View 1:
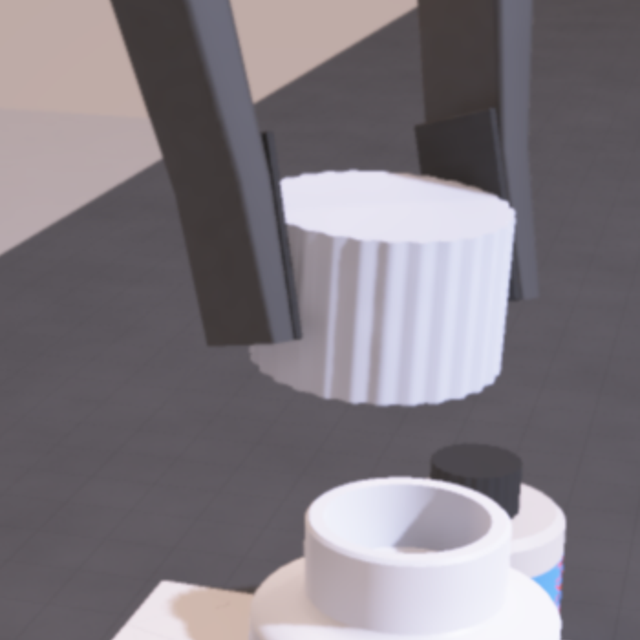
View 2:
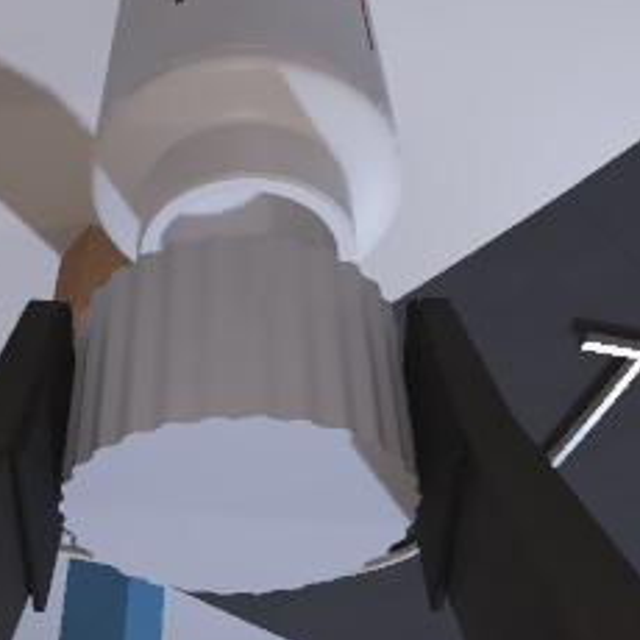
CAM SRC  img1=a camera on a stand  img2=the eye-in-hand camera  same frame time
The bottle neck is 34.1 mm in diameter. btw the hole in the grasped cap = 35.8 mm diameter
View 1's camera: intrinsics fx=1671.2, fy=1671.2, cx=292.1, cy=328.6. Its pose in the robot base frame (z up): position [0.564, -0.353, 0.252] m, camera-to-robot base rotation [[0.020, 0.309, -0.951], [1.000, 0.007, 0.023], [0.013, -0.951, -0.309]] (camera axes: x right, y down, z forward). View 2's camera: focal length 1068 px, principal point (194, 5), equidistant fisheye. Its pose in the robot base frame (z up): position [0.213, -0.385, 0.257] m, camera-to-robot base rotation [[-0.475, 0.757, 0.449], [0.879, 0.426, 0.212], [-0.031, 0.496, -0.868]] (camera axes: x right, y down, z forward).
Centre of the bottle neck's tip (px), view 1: (407, 517)

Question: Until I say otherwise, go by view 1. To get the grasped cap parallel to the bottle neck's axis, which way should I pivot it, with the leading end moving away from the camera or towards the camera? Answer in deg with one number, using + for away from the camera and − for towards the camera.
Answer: -2
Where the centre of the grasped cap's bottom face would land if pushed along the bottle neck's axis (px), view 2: (237, 216)
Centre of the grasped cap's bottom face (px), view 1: (374, 357)
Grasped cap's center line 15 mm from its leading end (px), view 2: (239, 439)
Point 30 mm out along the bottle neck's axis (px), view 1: (414, 345)

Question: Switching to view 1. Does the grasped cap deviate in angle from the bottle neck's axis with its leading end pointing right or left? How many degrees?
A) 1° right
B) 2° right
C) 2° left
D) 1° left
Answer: C

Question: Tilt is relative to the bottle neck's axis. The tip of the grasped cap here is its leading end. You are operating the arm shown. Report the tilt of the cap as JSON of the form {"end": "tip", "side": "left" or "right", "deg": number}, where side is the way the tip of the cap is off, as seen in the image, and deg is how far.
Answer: {"end": "tip", "side": "left", "deg": 2}
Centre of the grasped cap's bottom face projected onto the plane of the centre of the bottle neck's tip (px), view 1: (370, 499)
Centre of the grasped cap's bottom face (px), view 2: (237, 344)
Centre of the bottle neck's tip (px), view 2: (247, 260)

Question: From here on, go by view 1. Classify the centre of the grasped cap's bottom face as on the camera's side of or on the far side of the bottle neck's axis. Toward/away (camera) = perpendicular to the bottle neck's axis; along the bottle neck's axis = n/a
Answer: Far side
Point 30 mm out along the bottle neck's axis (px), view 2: (248, 414)
